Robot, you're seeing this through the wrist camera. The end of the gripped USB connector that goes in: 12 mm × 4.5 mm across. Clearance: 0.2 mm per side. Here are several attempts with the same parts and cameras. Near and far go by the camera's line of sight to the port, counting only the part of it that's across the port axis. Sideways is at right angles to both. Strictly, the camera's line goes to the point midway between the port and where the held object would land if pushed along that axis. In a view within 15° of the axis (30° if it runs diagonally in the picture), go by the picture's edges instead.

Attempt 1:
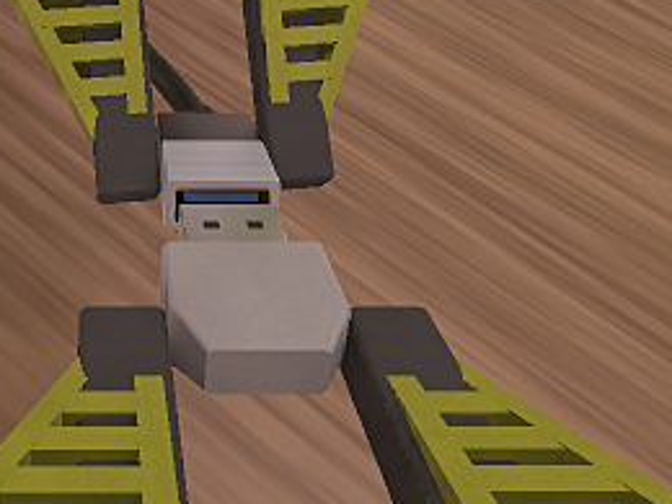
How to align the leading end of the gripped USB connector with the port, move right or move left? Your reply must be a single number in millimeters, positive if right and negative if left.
0.0
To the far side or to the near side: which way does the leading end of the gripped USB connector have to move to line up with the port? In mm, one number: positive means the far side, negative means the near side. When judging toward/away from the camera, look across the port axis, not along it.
0.0
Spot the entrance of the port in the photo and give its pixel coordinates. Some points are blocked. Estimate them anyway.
(222, 206)
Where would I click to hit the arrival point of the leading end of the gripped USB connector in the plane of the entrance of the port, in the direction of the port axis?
(222, 206)

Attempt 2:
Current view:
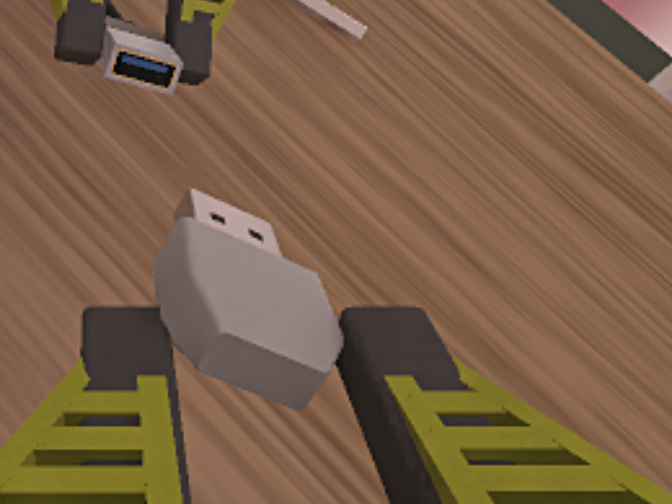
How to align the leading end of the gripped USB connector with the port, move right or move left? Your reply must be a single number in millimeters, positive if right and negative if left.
1.8
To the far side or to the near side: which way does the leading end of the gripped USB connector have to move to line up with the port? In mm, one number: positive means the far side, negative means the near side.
3.0
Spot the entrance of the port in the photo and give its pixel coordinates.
(144, 69)
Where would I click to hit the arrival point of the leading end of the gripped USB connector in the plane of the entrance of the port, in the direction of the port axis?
(129, 62)

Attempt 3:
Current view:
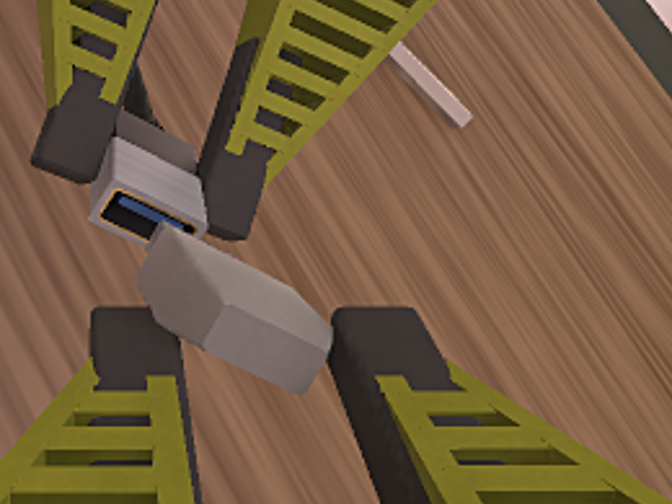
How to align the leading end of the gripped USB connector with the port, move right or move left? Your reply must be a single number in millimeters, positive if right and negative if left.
-5.3
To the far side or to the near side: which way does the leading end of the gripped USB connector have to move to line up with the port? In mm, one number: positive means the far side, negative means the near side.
-2.3
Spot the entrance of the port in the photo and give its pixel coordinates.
(148, 222)
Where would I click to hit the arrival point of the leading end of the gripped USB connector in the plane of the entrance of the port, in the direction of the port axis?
(188, 233)

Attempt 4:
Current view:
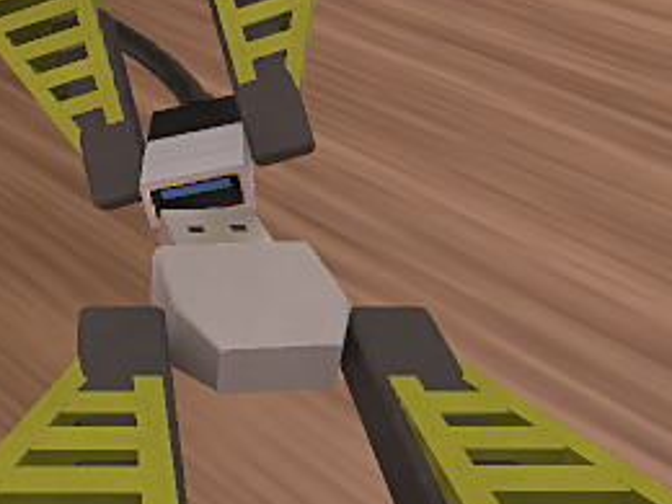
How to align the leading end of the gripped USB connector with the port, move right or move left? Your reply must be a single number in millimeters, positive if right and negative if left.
-1.2
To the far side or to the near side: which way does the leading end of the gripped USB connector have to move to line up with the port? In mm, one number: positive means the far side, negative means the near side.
0.9
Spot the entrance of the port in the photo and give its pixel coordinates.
(197, 197)
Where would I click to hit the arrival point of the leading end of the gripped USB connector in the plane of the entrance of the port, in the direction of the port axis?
(205, 191)

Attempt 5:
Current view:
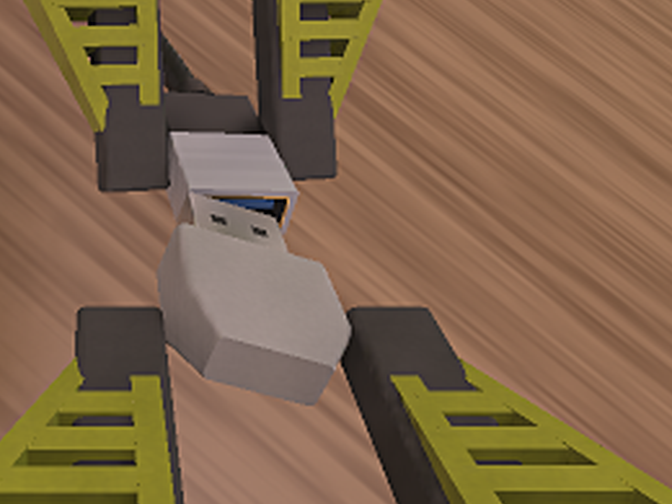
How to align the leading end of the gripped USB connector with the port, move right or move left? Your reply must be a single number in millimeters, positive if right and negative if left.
1.8
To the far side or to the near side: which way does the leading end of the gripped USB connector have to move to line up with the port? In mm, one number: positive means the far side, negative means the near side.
1.1
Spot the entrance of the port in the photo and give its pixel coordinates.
(238, 212)
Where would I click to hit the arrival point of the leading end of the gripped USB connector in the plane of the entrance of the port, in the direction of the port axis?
(223, 211)
